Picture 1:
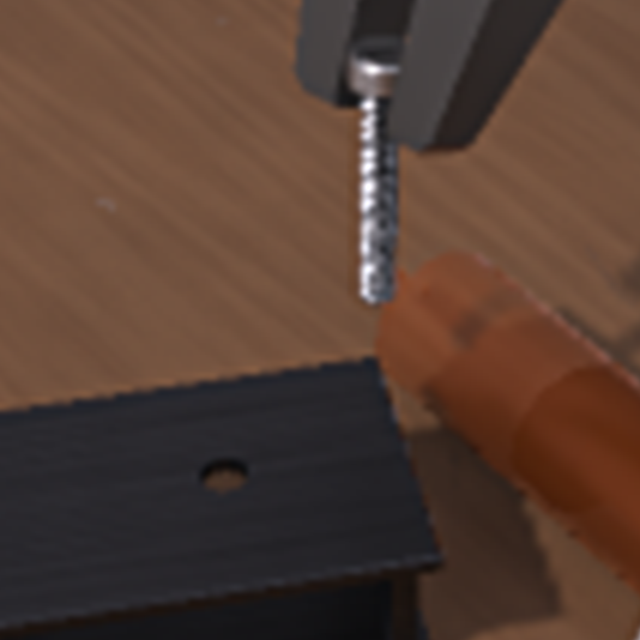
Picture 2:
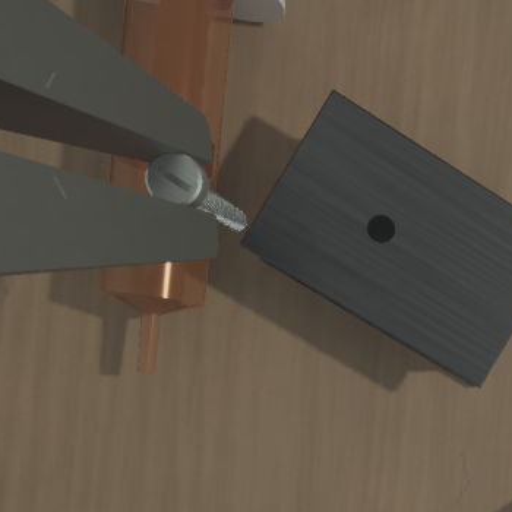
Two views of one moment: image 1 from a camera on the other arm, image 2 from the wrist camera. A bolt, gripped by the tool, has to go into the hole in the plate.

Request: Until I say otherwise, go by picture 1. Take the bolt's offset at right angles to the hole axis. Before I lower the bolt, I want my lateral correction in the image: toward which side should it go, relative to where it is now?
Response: The left.
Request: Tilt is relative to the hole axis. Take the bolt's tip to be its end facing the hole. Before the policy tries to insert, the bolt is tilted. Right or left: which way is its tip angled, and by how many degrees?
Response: Left, 2 degrees
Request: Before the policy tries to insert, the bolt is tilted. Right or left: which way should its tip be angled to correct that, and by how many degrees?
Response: Right, 2 degrees
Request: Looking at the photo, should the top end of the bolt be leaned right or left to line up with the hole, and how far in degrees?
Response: Left, 2°
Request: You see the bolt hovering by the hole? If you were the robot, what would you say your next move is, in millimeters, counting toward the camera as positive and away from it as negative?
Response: +17 mm
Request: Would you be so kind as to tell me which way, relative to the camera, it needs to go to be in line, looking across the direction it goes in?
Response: Toward the camera
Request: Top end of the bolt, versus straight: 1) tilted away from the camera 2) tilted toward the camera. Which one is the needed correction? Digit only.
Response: 2
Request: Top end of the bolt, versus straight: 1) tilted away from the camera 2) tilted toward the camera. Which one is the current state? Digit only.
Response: 1
